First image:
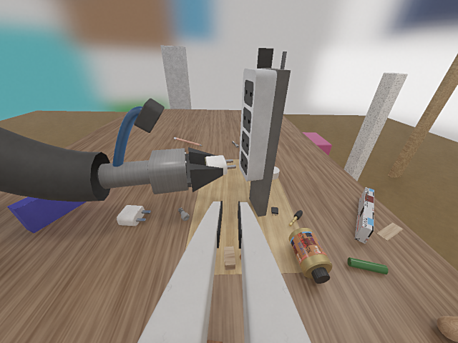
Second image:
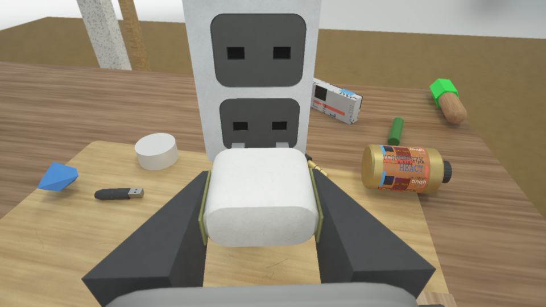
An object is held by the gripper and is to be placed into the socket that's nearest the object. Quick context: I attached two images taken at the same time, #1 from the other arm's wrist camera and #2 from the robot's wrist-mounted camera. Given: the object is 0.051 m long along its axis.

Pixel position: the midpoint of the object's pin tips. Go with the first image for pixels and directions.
(234, 163)

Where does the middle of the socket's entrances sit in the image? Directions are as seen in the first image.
(243, 162)

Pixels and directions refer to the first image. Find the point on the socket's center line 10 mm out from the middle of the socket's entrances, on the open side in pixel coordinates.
(238, 163)

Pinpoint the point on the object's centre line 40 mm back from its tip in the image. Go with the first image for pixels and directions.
(213, 165)

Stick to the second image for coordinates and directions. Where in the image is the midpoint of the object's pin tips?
(260, 145)

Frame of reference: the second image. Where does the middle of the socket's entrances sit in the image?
(259, 126)

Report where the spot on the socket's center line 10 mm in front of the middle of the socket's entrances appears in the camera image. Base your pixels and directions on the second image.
(260, 136)

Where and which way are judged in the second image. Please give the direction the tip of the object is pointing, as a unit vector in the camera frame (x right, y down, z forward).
[-0.03, -0.60, 0.80]

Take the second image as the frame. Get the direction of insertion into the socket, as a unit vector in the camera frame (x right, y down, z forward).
[-0.03, -0.60, 0.80]

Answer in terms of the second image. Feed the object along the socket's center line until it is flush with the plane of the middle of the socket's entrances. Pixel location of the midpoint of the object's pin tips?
(259, 125)

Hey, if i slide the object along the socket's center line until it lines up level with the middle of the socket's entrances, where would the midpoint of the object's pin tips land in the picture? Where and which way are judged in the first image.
(243, 162)
